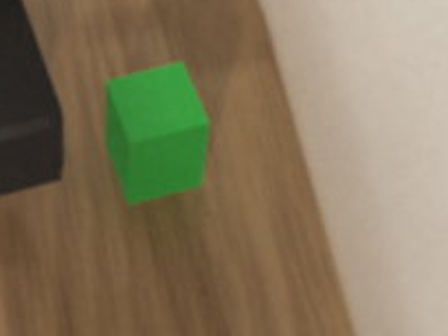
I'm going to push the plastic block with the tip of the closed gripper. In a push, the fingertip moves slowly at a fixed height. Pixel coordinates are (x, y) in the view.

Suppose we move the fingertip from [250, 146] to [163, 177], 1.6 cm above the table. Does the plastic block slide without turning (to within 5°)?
No
